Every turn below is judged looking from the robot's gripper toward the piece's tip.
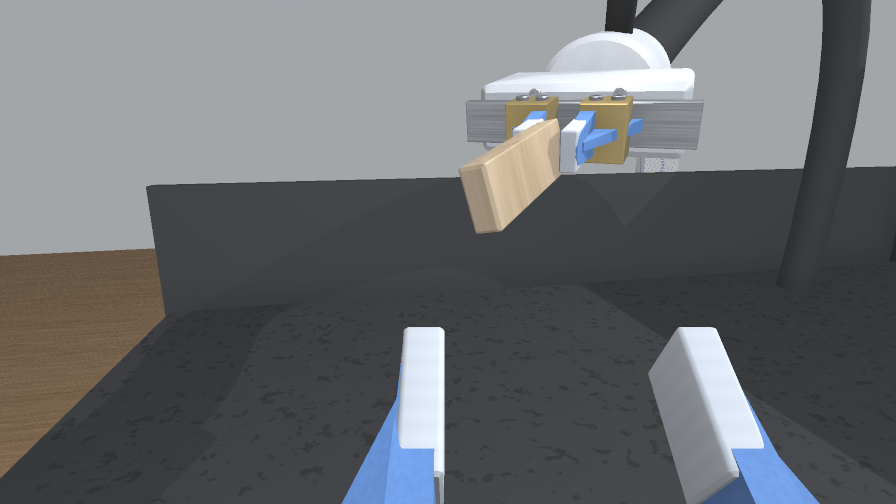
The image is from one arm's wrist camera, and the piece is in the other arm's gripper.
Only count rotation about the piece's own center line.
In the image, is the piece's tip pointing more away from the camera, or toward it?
toward

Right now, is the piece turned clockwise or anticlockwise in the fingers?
clockwise

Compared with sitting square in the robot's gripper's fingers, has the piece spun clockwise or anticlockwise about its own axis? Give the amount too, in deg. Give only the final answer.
clockwise, 14 degrees
